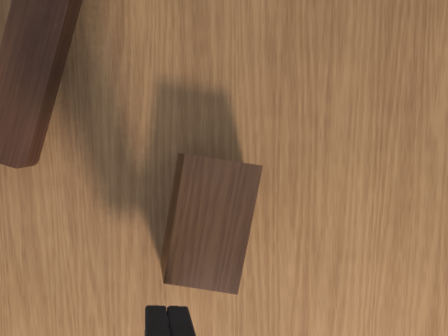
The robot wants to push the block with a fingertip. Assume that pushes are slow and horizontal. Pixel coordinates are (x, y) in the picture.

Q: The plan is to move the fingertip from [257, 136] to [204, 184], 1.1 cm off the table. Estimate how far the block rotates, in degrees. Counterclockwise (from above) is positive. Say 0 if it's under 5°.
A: 12
